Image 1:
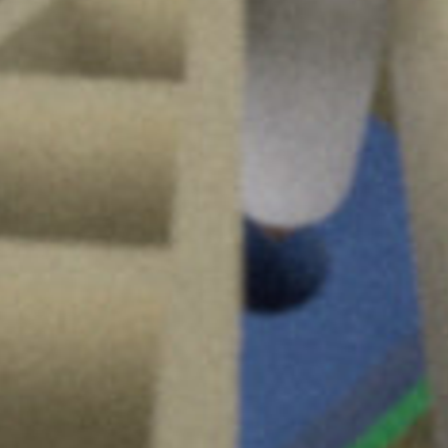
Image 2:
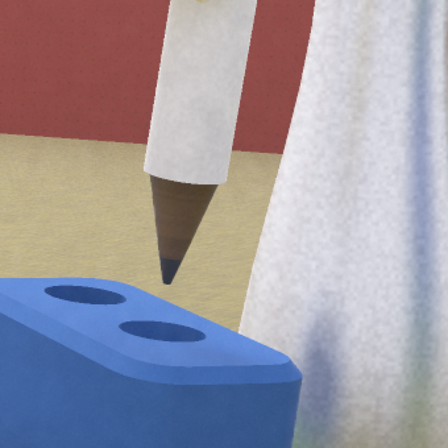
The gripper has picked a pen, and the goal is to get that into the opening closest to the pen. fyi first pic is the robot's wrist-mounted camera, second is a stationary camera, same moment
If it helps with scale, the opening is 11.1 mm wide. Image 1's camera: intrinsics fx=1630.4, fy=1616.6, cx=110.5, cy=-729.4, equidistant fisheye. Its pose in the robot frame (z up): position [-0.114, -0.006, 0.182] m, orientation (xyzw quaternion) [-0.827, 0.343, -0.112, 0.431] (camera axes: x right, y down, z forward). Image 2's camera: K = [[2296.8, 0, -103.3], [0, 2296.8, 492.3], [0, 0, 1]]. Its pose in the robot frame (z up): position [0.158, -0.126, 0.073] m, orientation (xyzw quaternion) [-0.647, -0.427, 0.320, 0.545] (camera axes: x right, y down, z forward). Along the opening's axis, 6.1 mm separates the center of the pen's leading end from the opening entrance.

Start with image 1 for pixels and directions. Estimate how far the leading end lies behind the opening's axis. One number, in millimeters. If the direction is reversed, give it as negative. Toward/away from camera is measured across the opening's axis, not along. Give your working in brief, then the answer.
Image 1: leading end at [275, 238], opening at [268, 261]
Image 2: leading end at [166, 283], opening at [162, 331]
Let g be the gap along the axis, d the offset away from image 1's camera, and s the offset to the right in image 1
s ≈ 0.3 mm
In image 1 it looks 2.1 mm out along the axis: 0.37 g + 0.93 d = 2.1
In image 2 it looks 5.9 mm out along the axis: 0.98 g - 0.07 d - 0.2 s = 5.9
Solving: g = 6.1 mm, d = -0.2 mm
=> -0.2
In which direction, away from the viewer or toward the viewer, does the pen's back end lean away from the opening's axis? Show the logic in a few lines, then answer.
If it were straight, the pen would be seen about 23° from end-on
It's seen about 25° from end-on
Its back end leans 25 - 23 = 2° away from the viewer, so its leading end points toward the viewer
=> away
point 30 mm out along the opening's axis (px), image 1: [286, 119]
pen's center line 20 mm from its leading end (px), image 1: [292, 134]
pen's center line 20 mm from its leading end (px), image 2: [193, 125]
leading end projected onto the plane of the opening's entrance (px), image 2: [160, 331]
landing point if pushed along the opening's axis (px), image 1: [271, 262]
